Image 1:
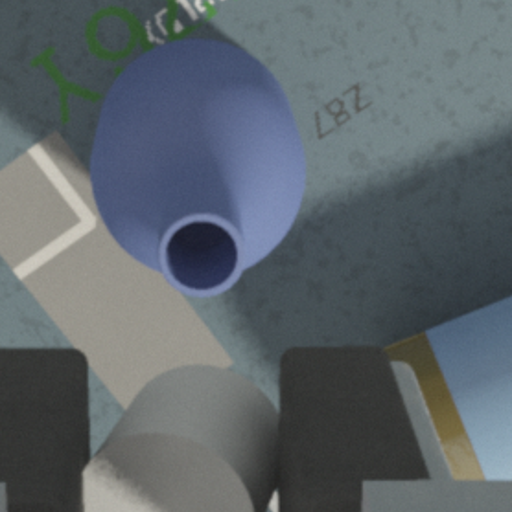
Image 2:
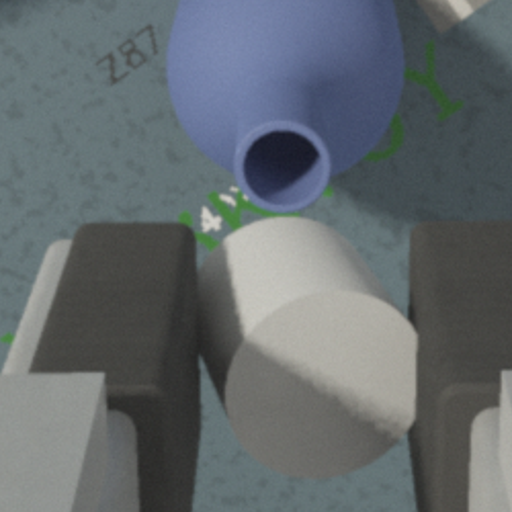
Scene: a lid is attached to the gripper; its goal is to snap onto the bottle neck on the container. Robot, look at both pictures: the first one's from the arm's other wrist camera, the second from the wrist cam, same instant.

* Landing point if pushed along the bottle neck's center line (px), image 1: (200, 285)
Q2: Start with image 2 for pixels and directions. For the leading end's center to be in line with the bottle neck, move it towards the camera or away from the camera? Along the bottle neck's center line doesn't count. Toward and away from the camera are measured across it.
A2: Away
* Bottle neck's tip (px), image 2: (282, 167)
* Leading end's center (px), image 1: (205, 441)
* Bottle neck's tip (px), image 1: (201, 255)
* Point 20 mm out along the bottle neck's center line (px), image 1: (203, 311)
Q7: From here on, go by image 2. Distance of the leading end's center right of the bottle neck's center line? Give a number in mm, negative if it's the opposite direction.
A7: 0.0
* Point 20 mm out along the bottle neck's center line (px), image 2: (280, 234)
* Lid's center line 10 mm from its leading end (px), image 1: (180, 487)
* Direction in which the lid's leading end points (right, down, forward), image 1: [0.21, -0.36, 0.91]
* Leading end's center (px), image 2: (279, 303)
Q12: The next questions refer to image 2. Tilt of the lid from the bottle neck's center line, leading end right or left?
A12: Left
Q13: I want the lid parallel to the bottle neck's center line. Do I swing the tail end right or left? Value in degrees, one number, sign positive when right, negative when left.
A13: -13
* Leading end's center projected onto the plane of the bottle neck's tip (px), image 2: (284, 134)
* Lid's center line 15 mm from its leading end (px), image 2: (324, 381)
